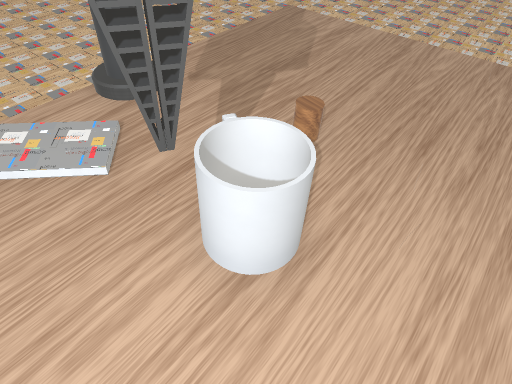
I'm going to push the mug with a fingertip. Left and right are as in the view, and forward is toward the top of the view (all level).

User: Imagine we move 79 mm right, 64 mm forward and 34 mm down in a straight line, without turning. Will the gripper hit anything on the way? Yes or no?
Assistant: Yes
